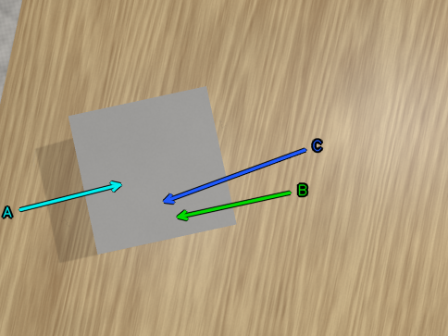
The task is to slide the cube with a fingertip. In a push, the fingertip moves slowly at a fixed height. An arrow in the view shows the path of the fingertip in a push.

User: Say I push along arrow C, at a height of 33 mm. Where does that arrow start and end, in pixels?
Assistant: From (304, 150) to (165, 201)

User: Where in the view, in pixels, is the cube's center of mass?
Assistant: (155, 173)

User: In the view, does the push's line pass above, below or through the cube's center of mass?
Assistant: Below it

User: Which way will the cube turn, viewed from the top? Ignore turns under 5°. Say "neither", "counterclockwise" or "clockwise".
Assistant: clockwise
